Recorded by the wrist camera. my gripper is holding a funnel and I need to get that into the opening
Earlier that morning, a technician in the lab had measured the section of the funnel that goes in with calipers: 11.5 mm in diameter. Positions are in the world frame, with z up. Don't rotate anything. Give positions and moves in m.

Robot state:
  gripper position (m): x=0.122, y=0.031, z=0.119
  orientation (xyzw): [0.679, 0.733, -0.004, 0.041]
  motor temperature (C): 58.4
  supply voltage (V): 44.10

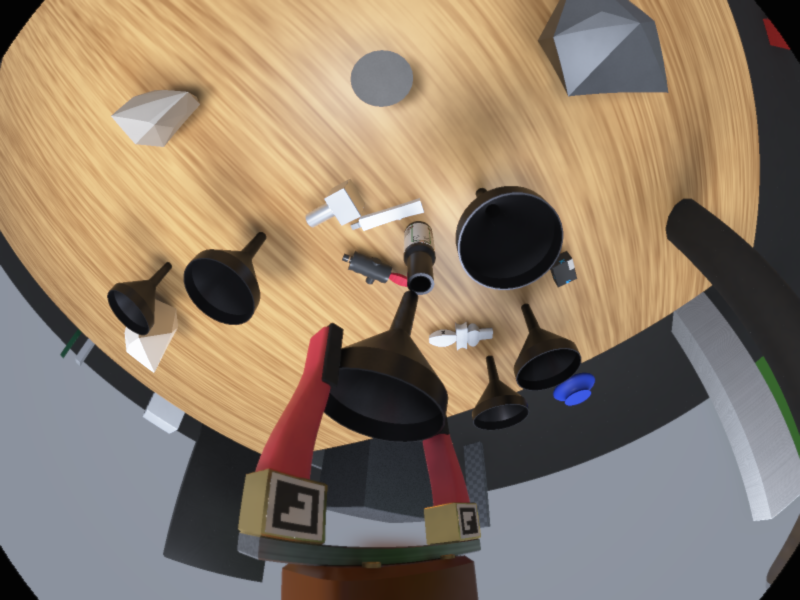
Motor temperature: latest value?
58.4 C
